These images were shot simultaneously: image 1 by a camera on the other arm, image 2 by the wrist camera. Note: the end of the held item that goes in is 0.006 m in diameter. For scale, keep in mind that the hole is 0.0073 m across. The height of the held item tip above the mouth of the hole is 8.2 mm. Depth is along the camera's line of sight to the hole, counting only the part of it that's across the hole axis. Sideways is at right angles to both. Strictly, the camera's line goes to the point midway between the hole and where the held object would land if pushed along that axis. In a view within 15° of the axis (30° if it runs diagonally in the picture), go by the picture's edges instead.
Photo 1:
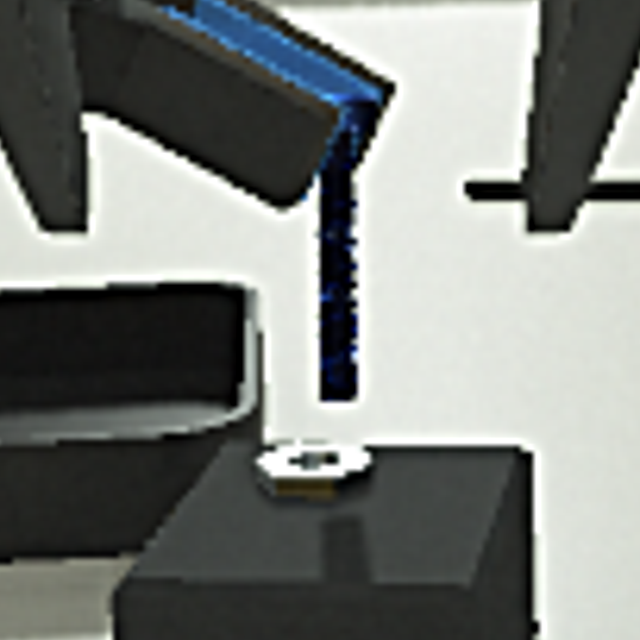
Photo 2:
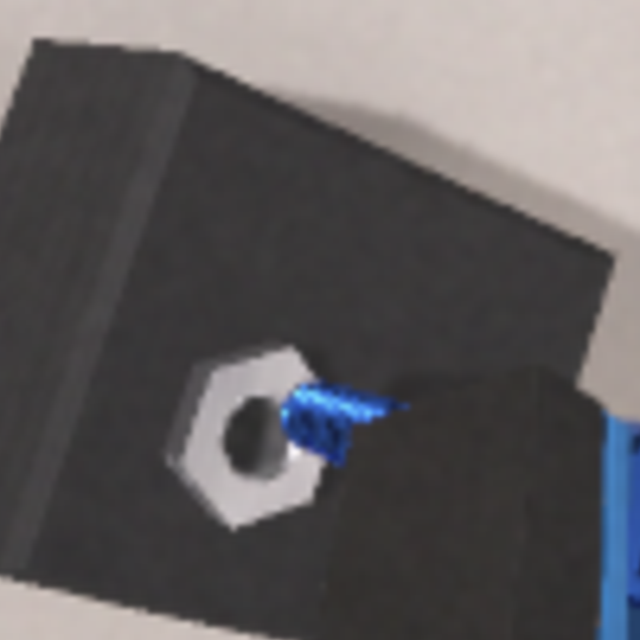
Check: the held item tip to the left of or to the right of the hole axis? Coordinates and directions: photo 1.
Right
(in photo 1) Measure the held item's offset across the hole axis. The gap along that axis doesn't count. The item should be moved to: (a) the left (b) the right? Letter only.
a
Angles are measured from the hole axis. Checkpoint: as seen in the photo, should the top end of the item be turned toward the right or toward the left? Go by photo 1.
left
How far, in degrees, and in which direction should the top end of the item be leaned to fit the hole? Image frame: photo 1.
3° to the left
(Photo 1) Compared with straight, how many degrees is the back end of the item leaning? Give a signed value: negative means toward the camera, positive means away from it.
+6°
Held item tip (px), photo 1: [338, 398]
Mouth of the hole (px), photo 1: [314, 460]
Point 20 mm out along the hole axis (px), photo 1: [306, 319]
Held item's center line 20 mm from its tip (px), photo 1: [336, 254]
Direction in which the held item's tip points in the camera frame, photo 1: [0.01, 1.00, 0.09]
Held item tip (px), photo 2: [310, 414]
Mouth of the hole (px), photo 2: [262, 437]
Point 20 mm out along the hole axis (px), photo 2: [411, 495]
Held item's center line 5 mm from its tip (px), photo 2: [343, 425]
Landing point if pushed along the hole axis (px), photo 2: [253, 394]
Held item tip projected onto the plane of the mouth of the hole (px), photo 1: [341, 454]
